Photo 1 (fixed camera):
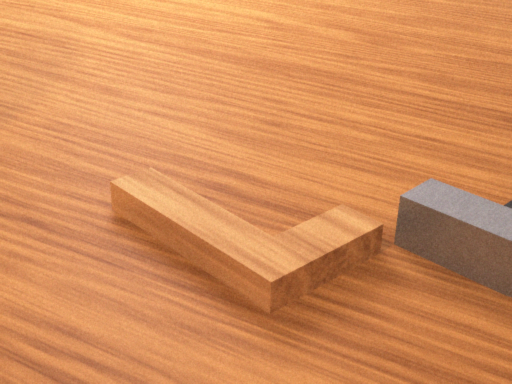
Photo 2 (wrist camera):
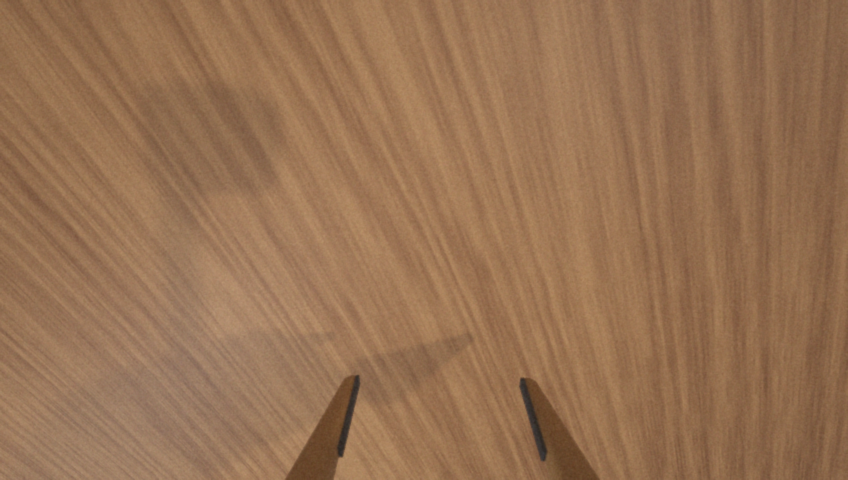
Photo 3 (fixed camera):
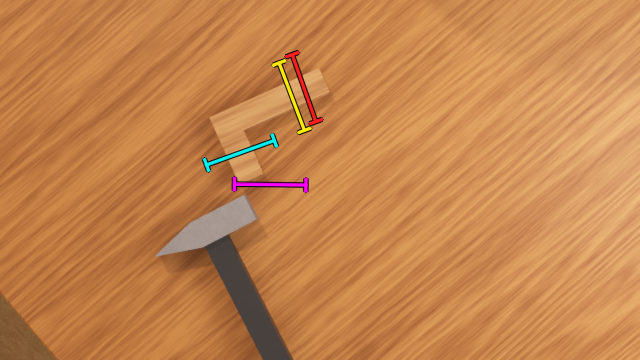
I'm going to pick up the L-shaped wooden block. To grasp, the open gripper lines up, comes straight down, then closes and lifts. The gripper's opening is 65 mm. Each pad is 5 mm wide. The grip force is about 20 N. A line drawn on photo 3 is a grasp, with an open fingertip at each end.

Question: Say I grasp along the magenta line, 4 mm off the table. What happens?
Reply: A finger catches its edge, and pushes it aside.
